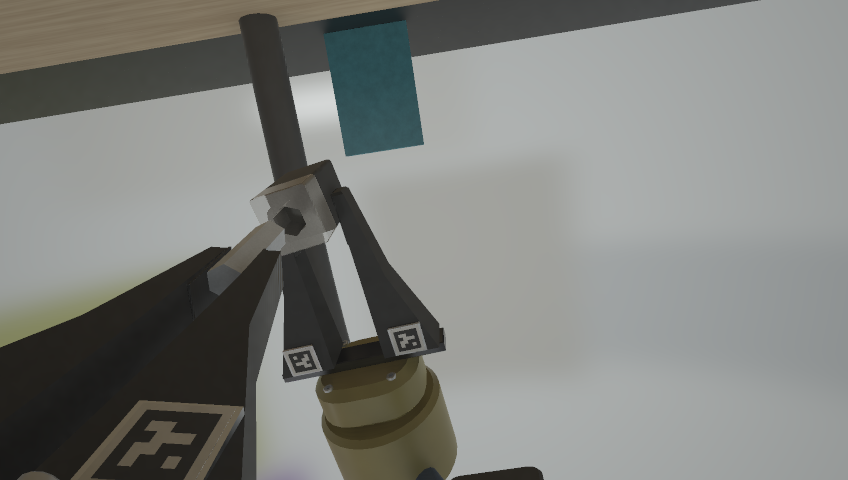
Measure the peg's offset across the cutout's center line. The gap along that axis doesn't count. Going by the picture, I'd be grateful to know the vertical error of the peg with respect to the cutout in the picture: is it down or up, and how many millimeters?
Up, 1.8 mm

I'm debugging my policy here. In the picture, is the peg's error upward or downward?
Upward

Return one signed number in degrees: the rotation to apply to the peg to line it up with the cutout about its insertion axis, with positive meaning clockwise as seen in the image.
-22

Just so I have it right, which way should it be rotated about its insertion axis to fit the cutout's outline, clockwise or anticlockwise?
Anticlockwise

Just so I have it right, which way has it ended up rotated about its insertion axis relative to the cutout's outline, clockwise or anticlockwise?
Clockwise
